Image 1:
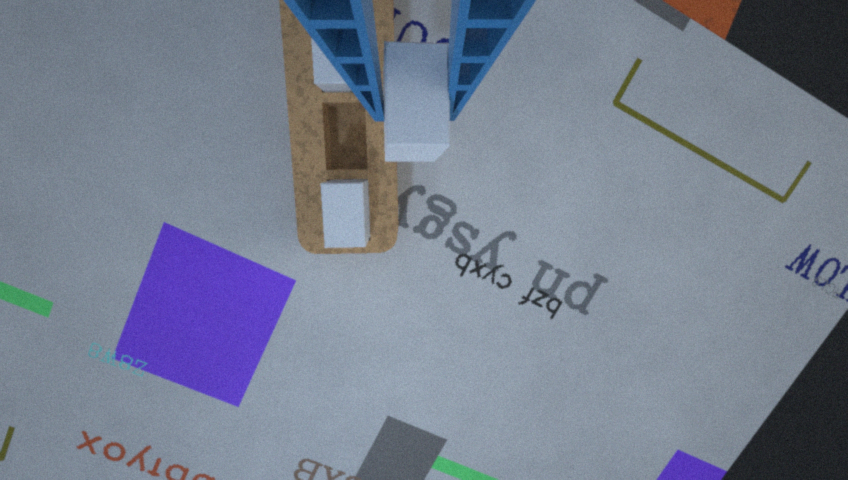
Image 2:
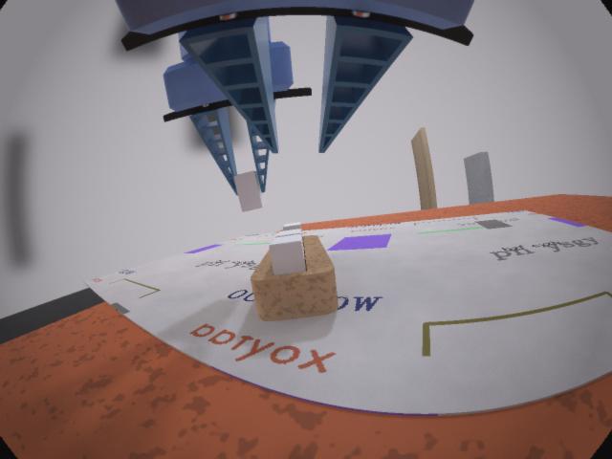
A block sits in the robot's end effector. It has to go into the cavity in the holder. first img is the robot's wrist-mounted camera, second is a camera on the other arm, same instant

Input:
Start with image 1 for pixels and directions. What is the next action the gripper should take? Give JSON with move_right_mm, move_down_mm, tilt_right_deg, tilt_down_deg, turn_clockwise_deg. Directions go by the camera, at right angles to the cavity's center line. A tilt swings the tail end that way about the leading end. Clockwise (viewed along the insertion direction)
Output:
{"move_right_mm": -29.3, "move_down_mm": 3.0, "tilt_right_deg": -4, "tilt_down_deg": 8, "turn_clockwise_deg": 0}
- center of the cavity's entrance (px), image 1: [345, 136]
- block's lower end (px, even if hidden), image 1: [408, 121]
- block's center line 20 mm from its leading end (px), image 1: [413, 106]
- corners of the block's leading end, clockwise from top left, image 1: [384, 82], [431, 83], [432, 160], [386, 160]
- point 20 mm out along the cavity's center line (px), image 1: [337, 133]
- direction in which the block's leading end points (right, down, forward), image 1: [-0.12, -0.06, 0.99]
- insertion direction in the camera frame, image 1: [-0.05, -0.21, 0.98]
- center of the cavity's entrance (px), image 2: [293, 246]
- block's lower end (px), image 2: [255, 207]
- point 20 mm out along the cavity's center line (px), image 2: [290, 224]
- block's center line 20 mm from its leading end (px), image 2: [250, 185]
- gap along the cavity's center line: 0.0404 m
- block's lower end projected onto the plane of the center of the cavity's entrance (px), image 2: [262, 251]
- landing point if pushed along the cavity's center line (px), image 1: [408, 130]
